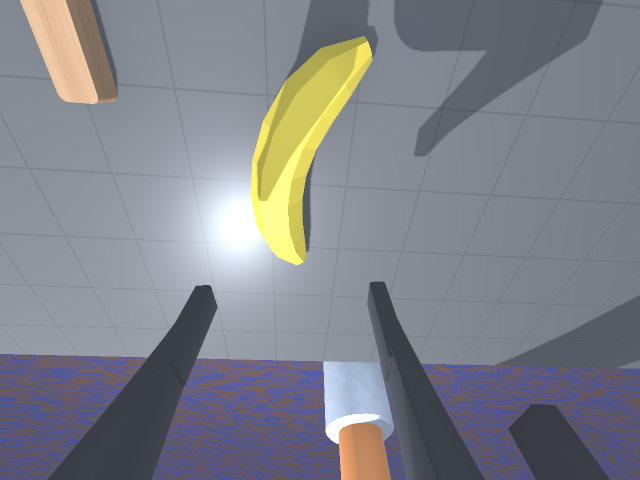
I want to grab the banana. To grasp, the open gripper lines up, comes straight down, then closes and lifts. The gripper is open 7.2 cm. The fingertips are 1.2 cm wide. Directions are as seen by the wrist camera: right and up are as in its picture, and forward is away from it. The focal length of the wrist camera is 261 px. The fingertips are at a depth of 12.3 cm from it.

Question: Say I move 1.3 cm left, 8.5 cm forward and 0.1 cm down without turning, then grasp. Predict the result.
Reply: The fingers miss it, and close on air.

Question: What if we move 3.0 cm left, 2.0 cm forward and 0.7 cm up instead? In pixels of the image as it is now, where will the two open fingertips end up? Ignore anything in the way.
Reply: [175, 276] and [307, 273]

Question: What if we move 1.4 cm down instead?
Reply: [214, 326] and [368, 323]

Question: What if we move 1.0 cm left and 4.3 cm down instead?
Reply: [193, 387] and [347, 383]

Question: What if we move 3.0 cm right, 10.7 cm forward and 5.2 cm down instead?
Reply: [298, 329] and [380, 327]

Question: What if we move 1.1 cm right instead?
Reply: [238, 297] and [391, 293]

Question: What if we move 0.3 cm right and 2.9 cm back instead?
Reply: [190, 314] and [391, 310]

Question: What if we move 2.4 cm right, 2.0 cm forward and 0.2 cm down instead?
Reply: [272, 291] and [404, 289]

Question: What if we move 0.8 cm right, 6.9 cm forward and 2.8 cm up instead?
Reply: [263, 237] and [361, 235]
